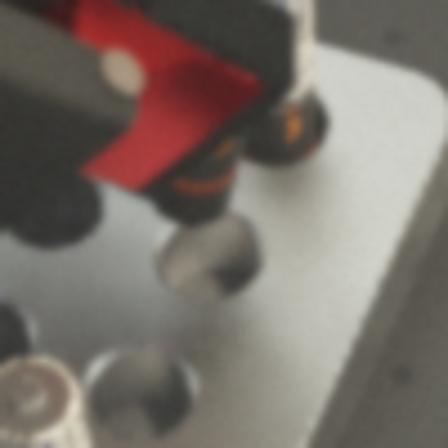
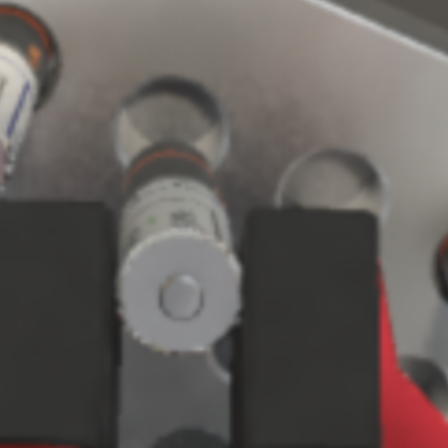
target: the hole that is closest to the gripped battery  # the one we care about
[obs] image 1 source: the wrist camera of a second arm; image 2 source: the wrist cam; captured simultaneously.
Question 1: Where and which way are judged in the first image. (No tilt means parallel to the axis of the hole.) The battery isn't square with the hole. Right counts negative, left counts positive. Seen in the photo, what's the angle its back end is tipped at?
-10°

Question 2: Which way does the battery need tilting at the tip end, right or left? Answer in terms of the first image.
Right

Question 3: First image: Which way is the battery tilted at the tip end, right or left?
Left

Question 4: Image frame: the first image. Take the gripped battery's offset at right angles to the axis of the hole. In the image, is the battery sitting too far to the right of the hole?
No

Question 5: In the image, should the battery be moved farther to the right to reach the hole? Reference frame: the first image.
Yes
